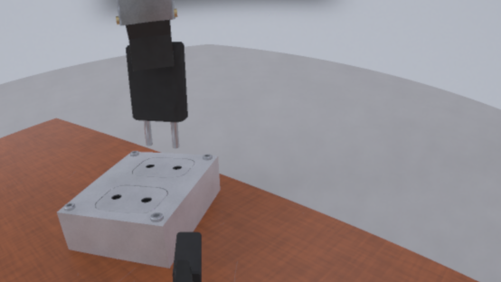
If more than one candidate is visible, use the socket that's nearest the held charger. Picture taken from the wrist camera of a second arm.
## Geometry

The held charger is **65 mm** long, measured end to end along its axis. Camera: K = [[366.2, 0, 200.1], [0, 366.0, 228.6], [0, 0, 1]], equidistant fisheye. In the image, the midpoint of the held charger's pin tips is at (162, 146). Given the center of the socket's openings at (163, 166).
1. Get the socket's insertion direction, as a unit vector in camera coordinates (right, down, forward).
[0.08, 0.84, 0.54]
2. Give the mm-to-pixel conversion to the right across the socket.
1.6
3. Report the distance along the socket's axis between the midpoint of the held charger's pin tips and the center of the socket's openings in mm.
11.8 mm
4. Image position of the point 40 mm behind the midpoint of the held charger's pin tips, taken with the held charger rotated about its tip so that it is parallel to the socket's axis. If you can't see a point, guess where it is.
(154, 84)
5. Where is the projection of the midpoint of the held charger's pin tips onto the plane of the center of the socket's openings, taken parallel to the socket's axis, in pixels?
(164, 163)
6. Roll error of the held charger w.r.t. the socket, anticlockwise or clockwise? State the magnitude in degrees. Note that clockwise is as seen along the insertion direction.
clockwise, 2.4°
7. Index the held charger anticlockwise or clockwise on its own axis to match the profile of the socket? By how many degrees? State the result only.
anticlockwise, 2.4°
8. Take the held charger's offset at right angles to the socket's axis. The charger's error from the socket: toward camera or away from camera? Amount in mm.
Away from camera, 5.7 mm.
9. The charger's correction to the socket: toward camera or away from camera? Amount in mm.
Toward camera, 5.7 mm.
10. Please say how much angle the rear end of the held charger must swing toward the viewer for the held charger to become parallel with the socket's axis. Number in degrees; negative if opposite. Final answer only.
-0.8
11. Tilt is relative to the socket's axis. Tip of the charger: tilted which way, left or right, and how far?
2.1° to the left
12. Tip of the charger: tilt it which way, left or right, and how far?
2.1° to the right
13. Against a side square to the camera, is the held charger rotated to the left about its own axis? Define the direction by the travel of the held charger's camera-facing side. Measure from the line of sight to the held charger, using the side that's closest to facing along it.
yes
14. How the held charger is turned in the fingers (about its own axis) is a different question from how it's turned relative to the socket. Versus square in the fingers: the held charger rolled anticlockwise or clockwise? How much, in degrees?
clockwise, 27.7°
